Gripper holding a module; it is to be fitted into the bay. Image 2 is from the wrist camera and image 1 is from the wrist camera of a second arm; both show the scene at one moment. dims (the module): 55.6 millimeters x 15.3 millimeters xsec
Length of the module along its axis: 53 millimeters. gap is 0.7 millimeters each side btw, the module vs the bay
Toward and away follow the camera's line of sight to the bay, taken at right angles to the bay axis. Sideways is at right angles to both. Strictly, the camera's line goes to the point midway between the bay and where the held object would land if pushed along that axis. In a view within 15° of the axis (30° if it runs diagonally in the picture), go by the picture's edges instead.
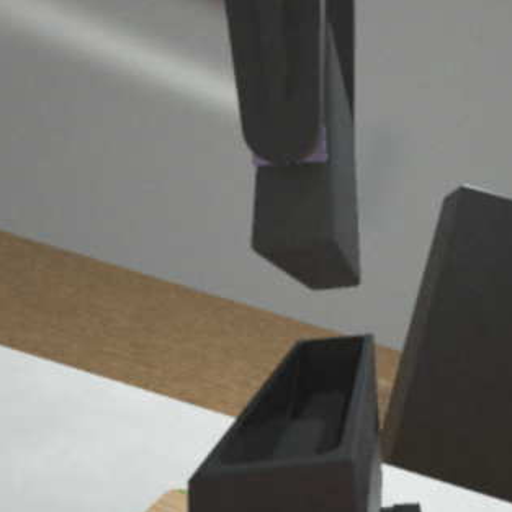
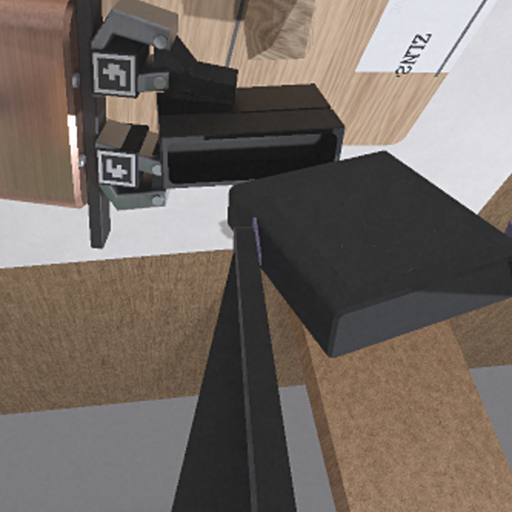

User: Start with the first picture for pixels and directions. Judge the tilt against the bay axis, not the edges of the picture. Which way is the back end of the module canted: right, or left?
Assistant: It's canted right.
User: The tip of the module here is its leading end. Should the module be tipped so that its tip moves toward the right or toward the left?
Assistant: Its tip should move toward the right.
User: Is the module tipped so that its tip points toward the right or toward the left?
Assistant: Its tip points toward the left.
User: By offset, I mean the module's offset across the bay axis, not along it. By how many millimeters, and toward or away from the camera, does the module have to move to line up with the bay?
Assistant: 13.7 mm toward the camera.
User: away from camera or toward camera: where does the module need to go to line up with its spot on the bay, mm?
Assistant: toward camera, 13.7 mm
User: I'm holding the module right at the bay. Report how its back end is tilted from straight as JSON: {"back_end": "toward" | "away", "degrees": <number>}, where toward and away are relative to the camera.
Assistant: {"back_end": "away", "degrees": 16}
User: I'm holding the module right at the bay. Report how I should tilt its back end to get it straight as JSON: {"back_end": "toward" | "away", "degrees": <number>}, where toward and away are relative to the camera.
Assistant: {"back_end": "toward", "degrees": 16}
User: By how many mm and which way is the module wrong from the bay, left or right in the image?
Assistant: 1.9 mm right
